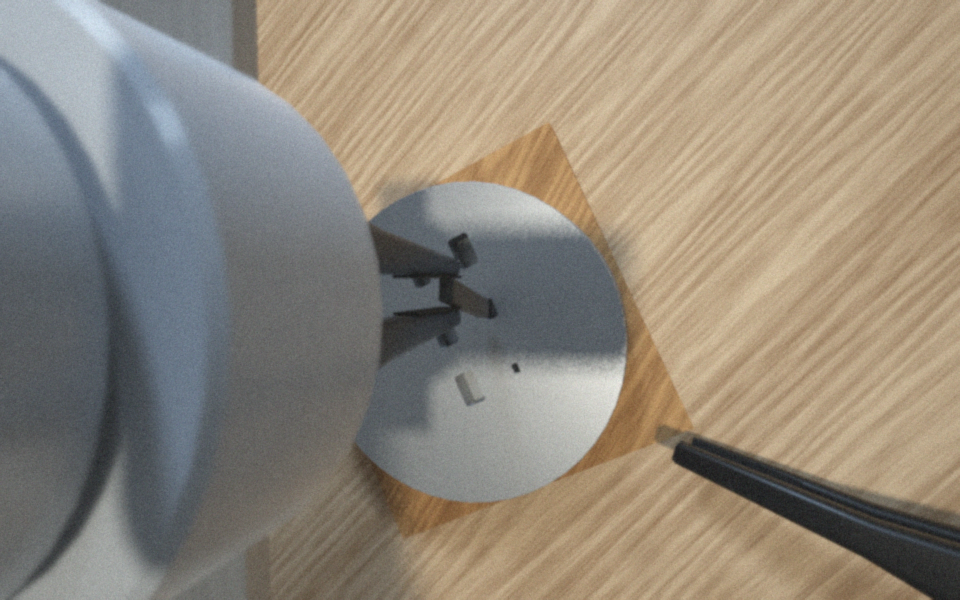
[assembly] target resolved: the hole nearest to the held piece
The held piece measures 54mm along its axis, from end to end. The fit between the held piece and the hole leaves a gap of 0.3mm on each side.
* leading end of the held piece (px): (482, 308)
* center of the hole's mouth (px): (489, 309)
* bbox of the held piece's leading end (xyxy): [476, 299, 488, 317]
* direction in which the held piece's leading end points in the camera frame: [0.20, 0.11, 0.97]
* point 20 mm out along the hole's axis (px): (474, 311)
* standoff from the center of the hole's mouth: 8 mm
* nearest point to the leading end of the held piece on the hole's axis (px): (483, 310)
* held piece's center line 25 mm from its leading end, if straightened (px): (462, 311)
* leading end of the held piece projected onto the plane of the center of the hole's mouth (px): (488, 307)
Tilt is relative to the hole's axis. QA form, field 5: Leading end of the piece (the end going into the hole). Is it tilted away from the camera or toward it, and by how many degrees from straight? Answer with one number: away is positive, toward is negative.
6°
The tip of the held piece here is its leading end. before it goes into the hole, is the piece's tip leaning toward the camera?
no
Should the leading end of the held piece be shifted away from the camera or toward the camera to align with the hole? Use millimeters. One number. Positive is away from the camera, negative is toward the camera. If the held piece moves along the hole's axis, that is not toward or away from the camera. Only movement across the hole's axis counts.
0
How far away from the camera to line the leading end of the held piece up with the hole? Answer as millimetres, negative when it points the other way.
0
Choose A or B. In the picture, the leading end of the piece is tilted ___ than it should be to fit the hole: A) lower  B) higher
A
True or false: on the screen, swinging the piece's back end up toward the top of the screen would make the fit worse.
True
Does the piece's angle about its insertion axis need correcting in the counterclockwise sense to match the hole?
Yes.
